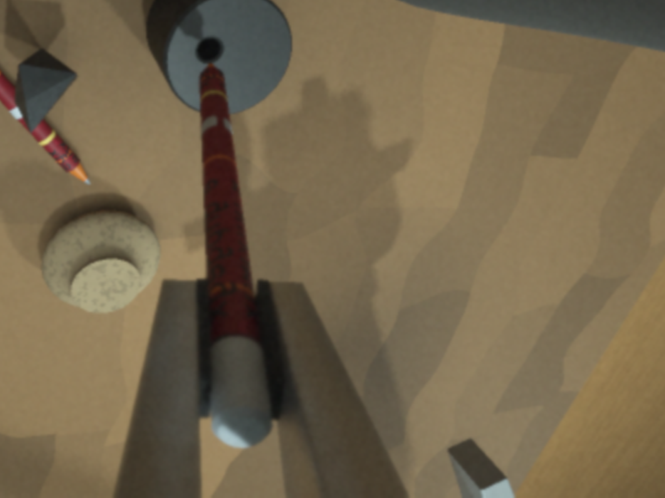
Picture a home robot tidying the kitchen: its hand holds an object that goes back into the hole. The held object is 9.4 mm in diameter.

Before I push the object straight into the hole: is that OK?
No. Tilt the object's rear end 15° to the right, pivoting on its leading end. Shift the object 2.8 mm to the right and 1.2 mm toward the top of the picture. Then guide it straight in.
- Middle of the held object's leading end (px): [210, 63]
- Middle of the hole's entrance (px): [209, 50]
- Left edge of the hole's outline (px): [197, 51]
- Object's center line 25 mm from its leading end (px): [212, 91]
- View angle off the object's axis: 23°
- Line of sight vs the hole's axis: 27°
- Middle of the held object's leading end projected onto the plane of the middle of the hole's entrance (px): [202, 53]
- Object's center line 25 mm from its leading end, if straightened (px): [230, 89]
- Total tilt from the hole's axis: 15°
